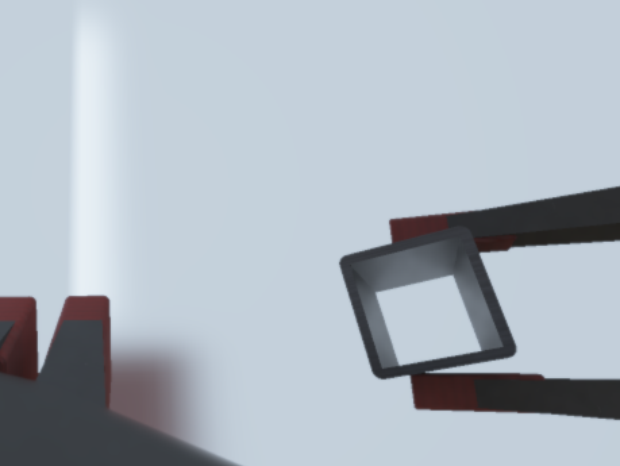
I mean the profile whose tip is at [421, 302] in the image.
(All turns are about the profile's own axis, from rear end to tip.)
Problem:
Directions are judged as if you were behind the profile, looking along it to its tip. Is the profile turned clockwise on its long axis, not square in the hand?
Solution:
Yes
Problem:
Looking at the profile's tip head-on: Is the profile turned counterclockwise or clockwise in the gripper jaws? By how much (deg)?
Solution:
10 degrees counterclockwise
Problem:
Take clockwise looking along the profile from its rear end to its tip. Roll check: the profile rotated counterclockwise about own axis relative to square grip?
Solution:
No
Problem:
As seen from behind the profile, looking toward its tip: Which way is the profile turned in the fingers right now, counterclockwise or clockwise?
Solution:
Clockwise
